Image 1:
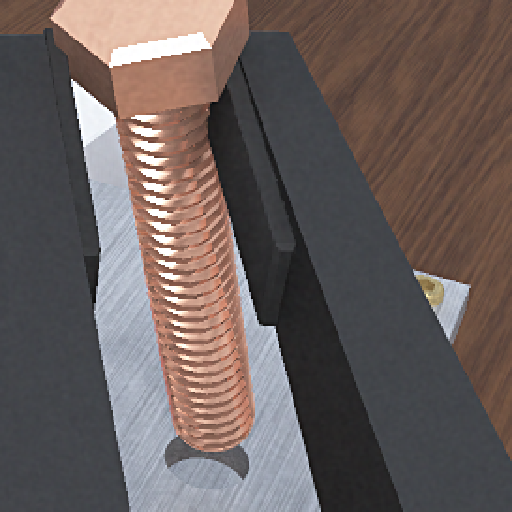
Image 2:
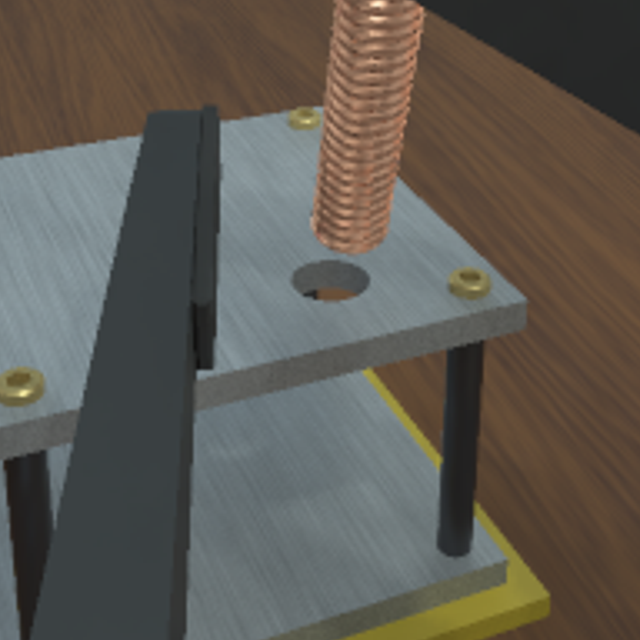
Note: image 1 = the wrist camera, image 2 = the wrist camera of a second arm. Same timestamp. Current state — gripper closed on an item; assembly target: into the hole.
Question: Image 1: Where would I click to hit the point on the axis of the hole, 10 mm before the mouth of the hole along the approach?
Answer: (213, 393)

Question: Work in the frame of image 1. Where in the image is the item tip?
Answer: (214, 417)

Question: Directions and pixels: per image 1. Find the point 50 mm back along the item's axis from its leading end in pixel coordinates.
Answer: (166, 123)

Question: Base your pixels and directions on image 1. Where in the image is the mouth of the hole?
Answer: (206, 459)

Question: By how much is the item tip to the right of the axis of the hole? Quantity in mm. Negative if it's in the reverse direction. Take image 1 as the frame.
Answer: 0.3

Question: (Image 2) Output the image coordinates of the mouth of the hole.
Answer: (330, 280)

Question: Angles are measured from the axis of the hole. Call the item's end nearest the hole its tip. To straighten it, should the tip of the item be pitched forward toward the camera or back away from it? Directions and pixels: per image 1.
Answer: The tip should be pitched forward toward the camera.

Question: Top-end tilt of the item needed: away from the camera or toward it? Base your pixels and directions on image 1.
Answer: The top end needs tilting 17.9° away from the camera.

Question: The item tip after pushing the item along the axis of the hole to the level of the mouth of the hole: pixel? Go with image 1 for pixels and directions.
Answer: (207, 477)

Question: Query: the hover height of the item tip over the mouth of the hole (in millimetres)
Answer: 9.0 mm

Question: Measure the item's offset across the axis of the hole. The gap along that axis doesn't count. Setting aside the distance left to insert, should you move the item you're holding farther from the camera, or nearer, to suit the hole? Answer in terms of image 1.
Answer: Farther

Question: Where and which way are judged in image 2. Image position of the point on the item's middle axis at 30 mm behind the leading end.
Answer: (374, 46)

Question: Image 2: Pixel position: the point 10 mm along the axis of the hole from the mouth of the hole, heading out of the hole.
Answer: (331, 211)

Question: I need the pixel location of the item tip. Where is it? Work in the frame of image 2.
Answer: (349, 227)

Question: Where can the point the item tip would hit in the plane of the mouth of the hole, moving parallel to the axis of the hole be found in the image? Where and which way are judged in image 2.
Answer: (348, 289)

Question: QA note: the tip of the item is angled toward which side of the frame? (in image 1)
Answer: Right

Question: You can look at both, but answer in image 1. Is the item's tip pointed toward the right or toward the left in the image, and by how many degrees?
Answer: Toward the right, 8.7°

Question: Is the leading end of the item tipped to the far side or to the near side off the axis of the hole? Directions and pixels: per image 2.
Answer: far side
